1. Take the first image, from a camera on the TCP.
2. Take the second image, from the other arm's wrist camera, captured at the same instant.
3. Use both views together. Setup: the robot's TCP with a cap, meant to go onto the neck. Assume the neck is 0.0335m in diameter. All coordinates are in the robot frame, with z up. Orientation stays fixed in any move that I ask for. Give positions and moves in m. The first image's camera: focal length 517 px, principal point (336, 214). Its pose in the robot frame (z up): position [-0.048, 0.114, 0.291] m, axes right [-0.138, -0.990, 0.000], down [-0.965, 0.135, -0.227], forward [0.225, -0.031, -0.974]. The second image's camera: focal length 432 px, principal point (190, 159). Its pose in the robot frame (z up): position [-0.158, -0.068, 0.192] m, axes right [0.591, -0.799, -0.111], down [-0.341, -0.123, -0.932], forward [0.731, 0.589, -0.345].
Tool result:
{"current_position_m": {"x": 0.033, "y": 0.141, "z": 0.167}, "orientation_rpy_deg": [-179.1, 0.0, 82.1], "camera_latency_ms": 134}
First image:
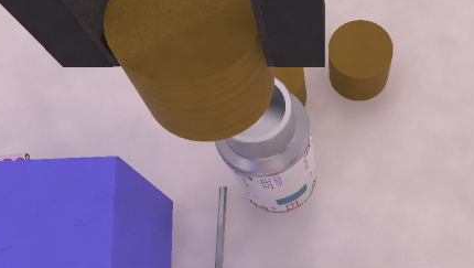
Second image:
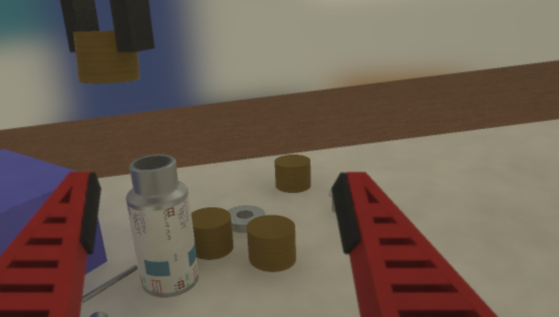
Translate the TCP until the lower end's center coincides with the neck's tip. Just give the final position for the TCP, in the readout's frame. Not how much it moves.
{"x": 0.055, "y": 0.136, "z": 0.103}
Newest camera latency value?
134 ms
